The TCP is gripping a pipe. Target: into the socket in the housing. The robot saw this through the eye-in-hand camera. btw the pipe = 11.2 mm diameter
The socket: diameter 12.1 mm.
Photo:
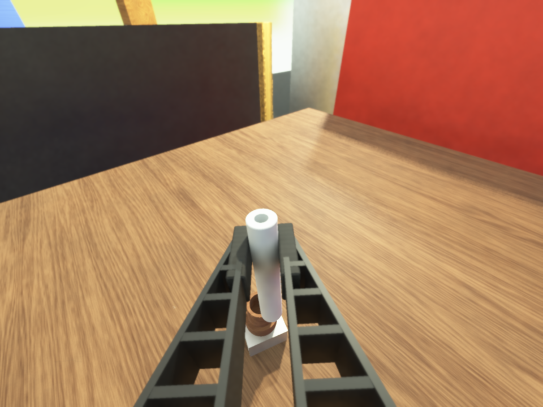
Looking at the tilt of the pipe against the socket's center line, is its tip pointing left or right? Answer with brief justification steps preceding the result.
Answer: Tip at (271, 311)
50 mm back along its center line: (264, 245)
If it were straight, that would be at (269, 250)
The difference has a component of 5.1 px left
At about 2.59 px/mm, that's 5.1 / 2.59 = 2.0 mm
Its top leans asin(2.0 / 50) = 2° that way, so its tip points right
Answer: right
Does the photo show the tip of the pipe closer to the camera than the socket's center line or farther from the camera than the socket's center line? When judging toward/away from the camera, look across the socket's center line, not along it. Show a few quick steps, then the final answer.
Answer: Tip at (271, 311), socket at (259, 303)
Gap along the axis ≈ 7.3 mm
Pushed straight in, it lands at (271, 317)
Its miss has a component of 15.0 px closer to the camera
Scale that way ≈ 1.8 px/mm
Offset = 15.0 / 1.8 = 8.3 mm
Answer: closer
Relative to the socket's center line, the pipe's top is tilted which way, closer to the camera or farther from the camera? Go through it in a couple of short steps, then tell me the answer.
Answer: If it were straight, the pipe would be seen about 24° from end-on
It's seen about 28° from end-on
Its top leans 28 - 24 = 4° farther from the camera, so its tip points closer to the camera
Answer: farther
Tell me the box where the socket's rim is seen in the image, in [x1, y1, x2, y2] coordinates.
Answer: [249, 293, 270, 314]
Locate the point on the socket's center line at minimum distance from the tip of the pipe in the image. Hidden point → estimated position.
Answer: (259, 297)
